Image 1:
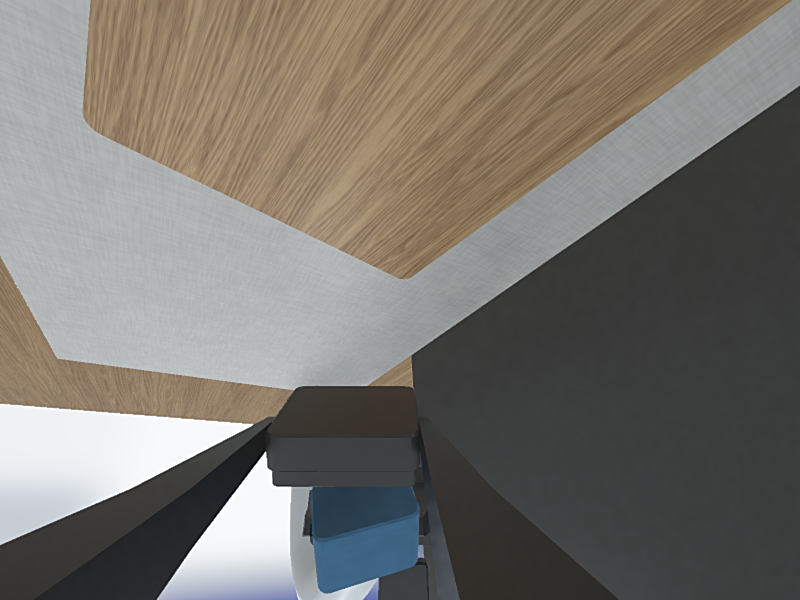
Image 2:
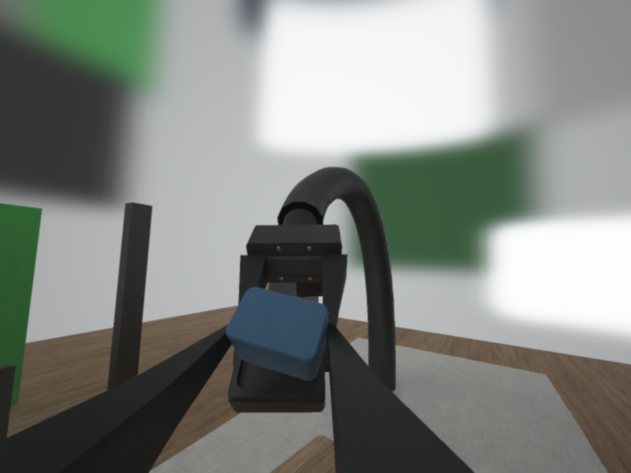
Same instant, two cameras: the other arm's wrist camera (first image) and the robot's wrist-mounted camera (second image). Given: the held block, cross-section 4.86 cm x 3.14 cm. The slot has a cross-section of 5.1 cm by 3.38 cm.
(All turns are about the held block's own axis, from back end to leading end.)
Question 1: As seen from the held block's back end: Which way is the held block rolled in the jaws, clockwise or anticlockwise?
clockwise
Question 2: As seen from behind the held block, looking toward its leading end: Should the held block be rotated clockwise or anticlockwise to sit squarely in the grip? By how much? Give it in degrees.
anticlockwise, 16°
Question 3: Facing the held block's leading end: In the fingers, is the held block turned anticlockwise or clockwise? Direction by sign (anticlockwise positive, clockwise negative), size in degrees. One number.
16
